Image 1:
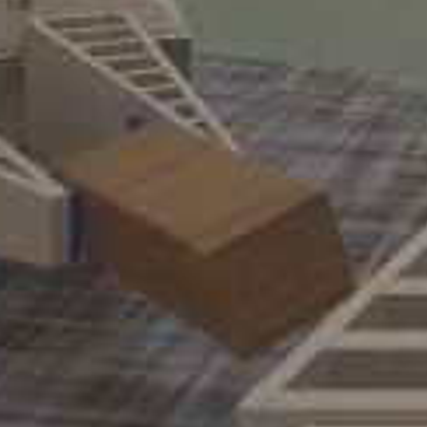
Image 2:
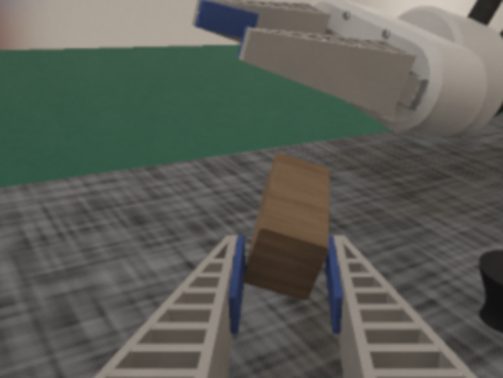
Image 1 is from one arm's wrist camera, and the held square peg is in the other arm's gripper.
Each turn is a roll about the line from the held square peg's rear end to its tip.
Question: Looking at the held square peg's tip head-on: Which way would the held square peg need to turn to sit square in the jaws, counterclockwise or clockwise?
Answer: clockwise
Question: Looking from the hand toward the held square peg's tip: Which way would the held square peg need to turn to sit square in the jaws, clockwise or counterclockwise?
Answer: counterclockwise
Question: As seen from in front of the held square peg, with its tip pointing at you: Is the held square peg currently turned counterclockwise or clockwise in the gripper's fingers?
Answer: counterclockwise
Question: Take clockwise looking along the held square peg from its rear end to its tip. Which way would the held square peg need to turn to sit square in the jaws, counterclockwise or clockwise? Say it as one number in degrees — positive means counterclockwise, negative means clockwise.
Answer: 17
